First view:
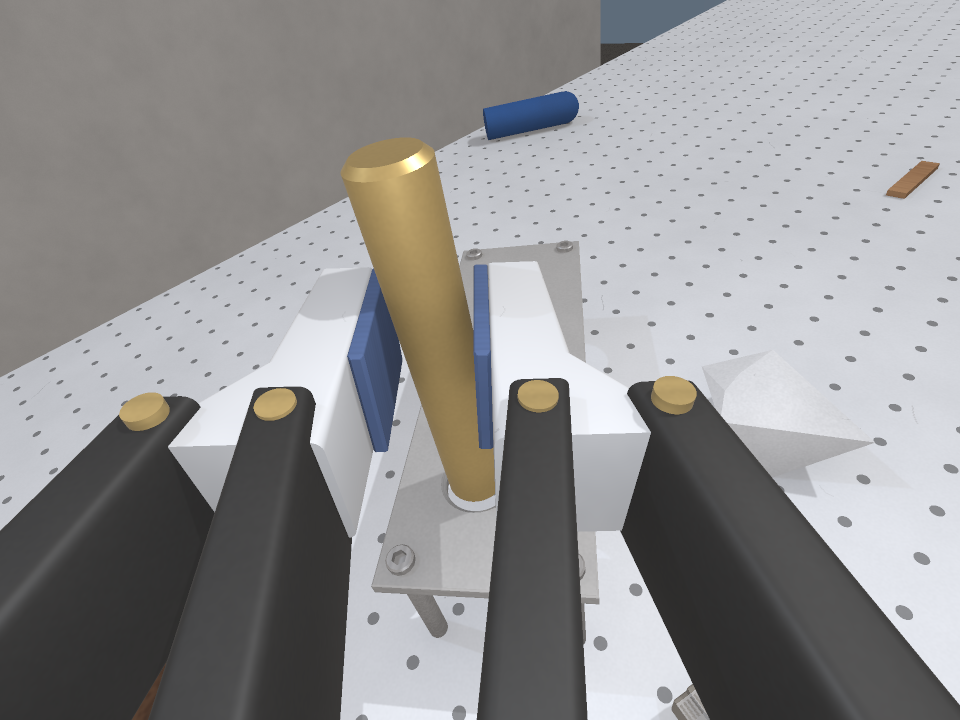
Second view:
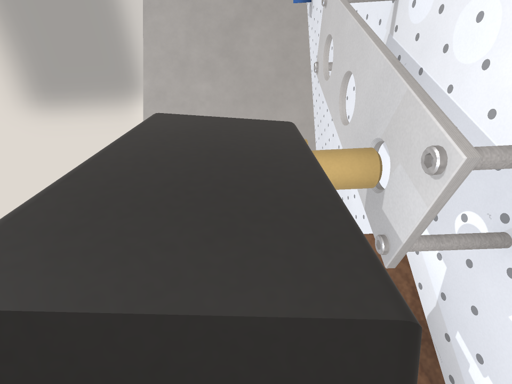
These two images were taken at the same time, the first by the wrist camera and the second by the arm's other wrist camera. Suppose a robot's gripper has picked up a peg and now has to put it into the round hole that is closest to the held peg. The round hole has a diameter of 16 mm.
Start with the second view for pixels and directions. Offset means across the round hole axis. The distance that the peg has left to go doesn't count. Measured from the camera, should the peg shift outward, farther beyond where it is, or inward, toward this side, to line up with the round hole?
Outward
